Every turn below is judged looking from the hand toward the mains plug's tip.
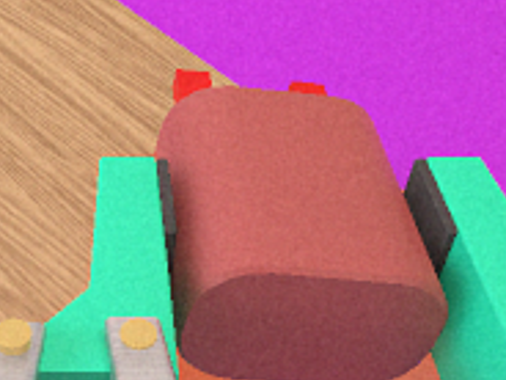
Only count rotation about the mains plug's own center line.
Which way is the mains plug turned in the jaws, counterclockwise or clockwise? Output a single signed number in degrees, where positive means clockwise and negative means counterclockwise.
7
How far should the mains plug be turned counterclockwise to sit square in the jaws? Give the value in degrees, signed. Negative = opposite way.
7
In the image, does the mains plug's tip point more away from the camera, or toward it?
Away
